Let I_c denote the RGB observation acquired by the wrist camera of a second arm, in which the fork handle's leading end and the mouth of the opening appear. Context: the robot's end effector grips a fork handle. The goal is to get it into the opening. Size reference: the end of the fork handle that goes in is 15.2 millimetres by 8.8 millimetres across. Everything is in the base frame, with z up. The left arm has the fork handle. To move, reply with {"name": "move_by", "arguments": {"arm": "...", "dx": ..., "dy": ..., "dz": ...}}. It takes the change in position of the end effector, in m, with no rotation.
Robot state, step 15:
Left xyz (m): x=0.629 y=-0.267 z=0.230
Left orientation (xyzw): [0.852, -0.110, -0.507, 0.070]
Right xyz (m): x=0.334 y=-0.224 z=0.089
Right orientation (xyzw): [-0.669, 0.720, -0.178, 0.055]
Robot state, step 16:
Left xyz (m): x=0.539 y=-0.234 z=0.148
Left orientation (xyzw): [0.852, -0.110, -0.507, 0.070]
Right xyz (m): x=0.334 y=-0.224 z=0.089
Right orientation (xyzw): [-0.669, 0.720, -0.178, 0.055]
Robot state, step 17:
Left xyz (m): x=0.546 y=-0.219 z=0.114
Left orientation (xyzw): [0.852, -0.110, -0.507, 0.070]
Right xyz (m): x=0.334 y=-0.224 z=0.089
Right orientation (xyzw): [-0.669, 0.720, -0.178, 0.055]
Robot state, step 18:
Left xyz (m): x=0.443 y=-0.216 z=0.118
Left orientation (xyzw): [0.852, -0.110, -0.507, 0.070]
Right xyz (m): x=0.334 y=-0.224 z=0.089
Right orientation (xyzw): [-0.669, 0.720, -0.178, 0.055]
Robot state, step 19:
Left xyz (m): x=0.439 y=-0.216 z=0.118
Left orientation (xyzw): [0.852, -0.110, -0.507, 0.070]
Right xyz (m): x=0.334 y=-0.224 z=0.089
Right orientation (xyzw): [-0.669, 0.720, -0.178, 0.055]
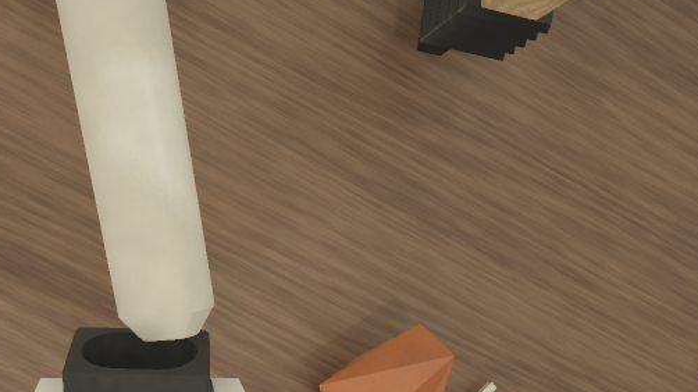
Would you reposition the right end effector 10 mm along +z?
{"name": "move_by", "arguments": {"arm": "right", "dx": 0.000, "dy": 0.000, "dz": 0.010}}
